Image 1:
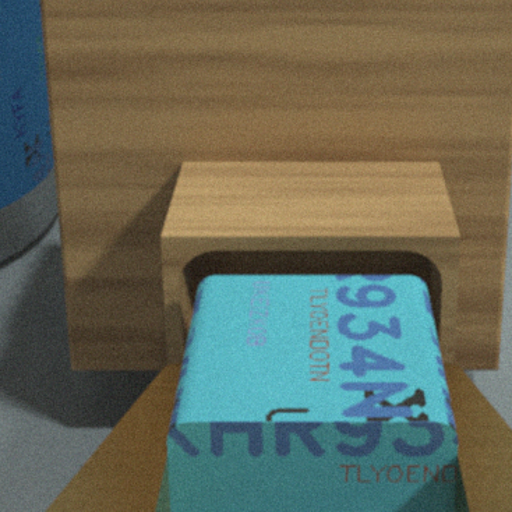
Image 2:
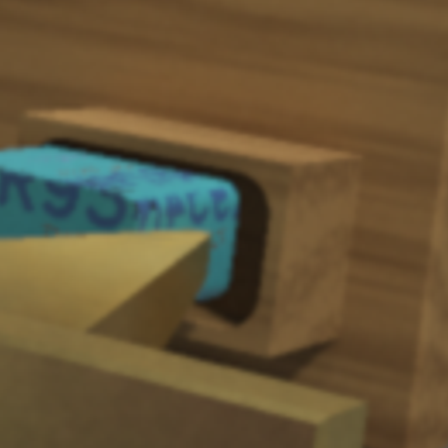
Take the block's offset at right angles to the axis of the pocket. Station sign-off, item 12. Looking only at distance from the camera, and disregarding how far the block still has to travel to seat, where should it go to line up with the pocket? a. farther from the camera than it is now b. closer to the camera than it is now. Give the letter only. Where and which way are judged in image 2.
a
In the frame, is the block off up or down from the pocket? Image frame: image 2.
up
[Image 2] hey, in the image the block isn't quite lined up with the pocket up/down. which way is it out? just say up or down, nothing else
up
